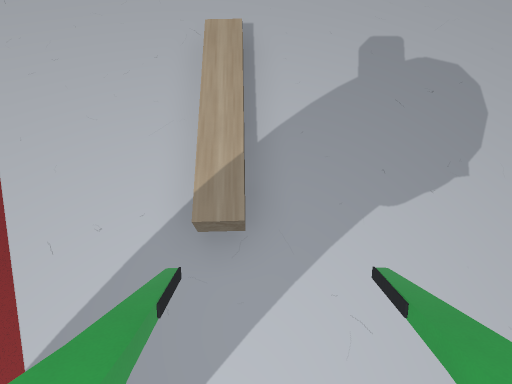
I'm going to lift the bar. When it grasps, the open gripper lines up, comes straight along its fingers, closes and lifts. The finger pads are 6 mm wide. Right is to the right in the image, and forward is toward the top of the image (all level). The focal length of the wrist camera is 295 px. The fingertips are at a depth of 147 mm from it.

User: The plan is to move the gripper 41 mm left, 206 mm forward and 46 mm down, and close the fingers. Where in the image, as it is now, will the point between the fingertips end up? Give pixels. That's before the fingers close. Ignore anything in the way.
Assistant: [222, 54]

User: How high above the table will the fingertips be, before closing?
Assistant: 46 mm

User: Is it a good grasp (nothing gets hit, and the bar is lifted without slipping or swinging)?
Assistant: No.

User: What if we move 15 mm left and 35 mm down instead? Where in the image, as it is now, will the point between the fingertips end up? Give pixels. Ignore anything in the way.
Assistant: [247, 282]

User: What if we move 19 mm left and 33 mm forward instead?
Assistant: [239, 210]

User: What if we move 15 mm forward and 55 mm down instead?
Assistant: [271, 264]
